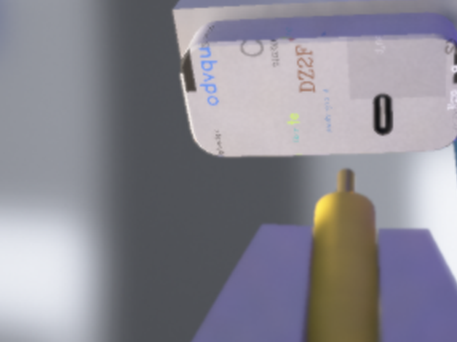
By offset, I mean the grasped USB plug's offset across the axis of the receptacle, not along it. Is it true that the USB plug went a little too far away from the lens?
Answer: No
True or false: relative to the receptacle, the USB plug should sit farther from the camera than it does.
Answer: True
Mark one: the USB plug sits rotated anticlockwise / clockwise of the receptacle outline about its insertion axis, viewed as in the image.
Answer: clockwise
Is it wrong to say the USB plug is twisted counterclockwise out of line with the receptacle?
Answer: Yes
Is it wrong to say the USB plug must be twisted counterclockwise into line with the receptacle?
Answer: No
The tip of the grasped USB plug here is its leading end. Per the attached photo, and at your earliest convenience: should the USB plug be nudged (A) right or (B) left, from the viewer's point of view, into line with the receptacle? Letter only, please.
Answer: A
